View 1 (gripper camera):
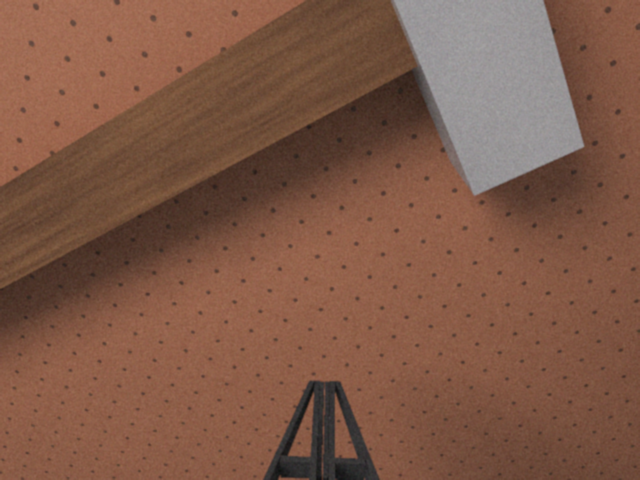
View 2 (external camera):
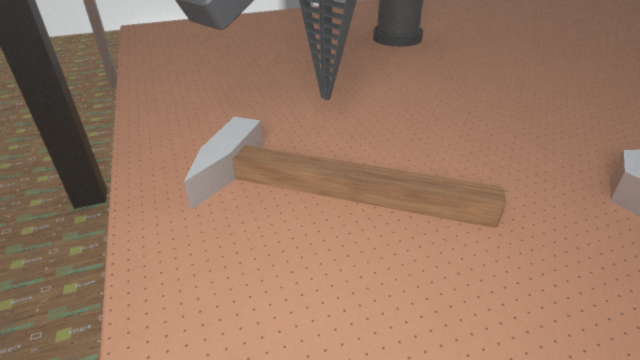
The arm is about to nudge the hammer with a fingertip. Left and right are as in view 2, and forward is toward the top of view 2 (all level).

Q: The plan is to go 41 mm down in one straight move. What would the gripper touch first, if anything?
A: Nothing
